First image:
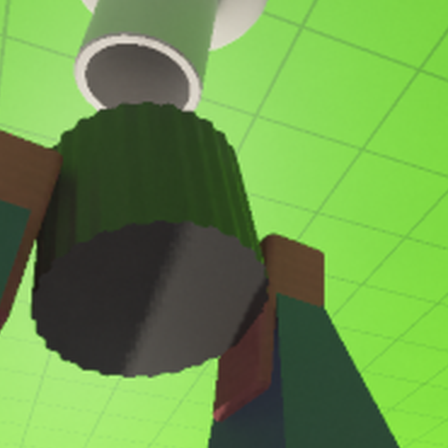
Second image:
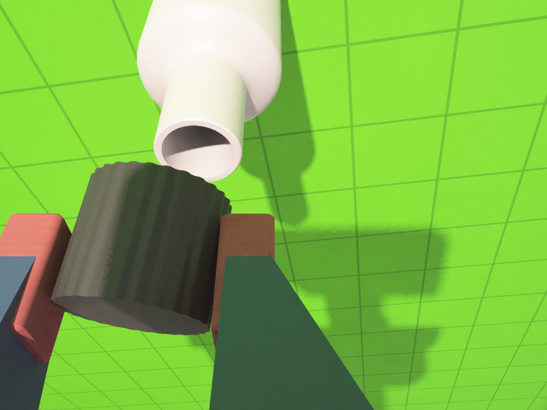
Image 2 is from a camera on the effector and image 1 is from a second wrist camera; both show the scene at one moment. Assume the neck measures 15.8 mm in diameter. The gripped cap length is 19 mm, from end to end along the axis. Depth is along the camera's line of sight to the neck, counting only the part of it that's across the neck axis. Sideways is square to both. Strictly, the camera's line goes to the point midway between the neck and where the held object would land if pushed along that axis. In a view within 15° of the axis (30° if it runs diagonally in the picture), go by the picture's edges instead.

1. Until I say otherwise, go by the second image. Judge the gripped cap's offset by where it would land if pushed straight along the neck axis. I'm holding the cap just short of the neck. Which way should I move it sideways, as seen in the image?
Right.
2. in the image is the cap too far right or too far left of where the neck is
too far left
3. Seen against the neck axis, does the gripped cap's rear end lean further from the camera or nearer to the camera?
further
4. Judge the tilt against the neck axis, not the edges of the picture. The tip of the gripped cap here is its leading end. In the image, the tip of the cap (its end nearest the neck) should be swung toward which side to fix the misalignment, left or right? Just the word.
left
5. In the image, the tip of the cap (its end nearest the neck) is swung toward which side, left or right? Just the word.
right
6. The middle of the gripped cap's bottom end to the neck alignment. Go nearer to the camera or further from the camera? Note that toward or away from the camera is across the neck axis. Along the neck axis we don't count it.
further
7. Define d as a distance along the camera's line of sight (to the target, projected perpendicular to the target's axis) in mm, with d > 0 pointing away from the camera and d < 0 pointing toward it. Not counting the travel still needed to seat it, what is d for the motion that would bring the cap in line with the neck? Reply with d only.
1
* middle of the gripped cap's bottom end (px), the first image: (145, 182)
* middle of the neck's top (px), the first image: (138, 84)
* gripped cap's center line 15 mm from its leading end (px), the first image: (153, 274)
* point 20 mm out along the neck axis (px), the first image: (103, 210)
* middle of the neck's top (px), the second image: (197, 153)
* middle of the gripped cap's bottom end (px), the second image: (162, 197)
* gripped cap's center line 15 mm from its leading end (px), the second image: (139, 288)
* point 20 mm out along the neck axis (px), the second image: (184, 243)
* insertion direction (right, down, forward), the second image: [0.00, -0.76, 0.66]
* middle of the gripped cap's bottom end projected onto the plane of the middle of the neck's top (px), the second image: (173, 144)
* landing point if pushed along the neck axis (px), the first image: (162, 108)
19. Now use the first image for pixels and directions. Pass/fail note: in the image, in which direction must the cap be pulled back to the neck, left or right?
Left
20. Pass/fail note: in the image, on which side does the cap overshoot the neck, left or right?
Right
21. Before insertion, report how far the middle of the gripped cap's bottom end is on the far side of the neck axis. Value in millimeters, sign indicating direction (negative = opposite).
3
